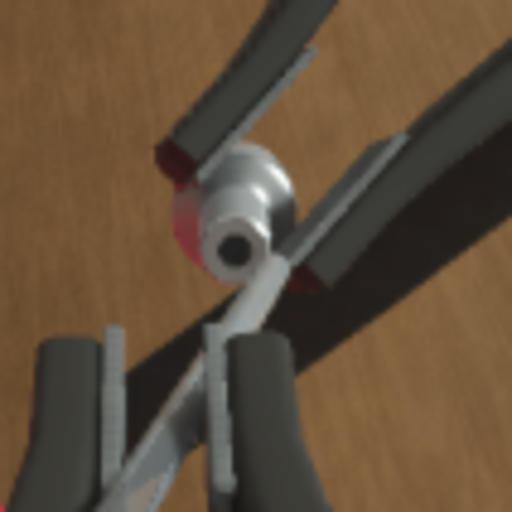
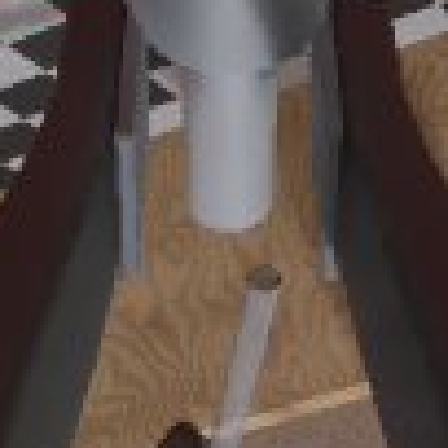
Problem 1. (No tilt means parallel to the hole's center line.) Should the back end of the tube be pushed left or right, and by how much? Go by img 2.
Right, 6°
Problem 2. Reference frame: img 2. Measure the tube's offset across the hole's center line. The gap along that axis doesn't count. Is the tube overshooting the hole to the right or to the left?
right
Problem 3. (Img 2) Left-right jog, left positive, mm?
4.2 mm
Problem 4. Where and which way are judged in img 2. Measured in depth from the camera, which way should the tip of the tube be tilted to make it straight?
Away from the camera
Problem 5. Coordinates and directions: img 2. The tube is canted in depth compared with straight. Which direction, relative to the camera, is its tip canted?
Toward the camera
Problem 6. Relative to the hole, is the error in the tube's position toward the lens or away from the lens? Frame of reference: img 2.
Toward the lens
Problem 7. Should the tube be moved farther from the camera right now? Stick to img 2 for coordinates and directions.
Yes
